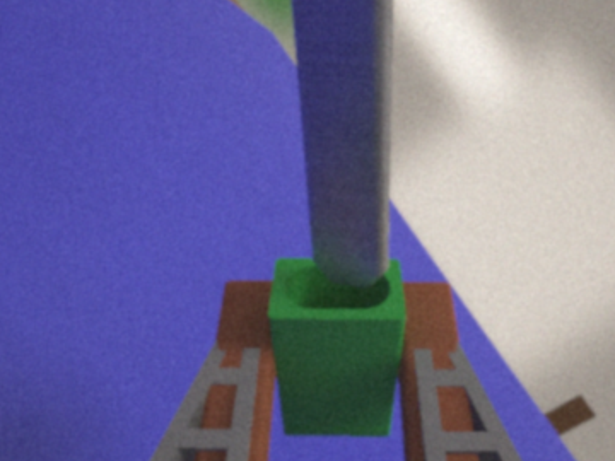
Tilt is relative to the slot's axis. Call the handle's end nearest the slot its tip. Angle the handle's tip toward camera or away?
away
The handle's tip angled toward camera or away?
toward
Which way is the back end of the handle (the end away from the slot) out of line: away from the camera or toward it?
Away from the camera
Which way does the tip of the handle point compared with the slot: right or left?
Right
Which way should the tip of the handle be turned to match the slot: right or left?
Left
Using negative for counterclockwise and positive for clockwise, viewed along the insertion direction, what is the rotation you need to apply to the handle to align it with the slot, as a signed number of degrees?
-17°
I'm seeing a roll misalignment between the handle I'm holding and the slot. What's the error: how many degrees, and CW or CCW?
17° CW
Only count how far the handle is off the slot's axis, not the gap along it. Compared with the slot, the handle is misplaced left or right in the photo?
Right
